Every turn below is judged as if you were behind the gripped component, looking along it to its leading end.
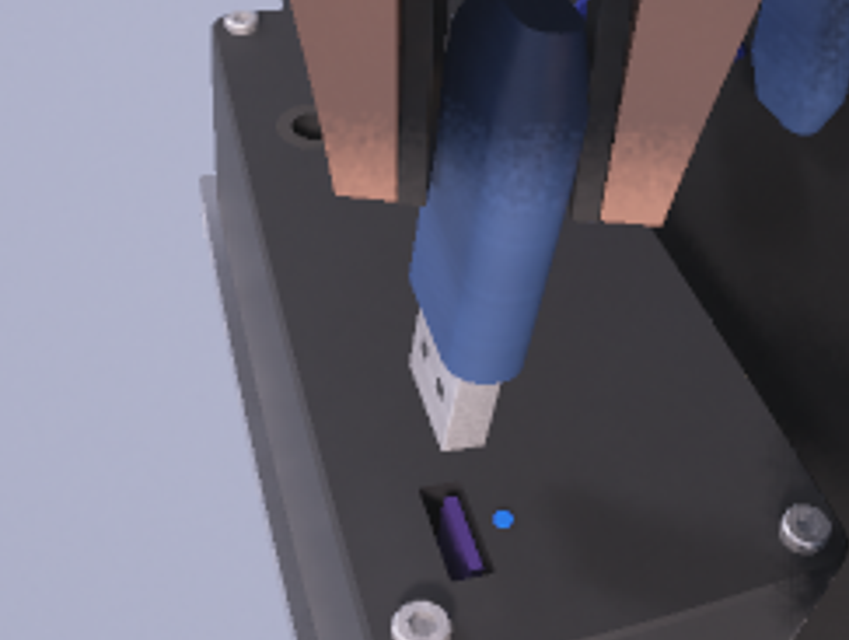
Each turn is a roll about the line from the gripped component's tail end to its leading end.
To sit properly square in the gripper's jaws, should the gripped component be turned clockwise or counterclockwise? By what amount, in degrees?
clockwise, 23°

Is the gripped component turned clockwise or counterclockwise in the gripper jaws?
counterclockwise
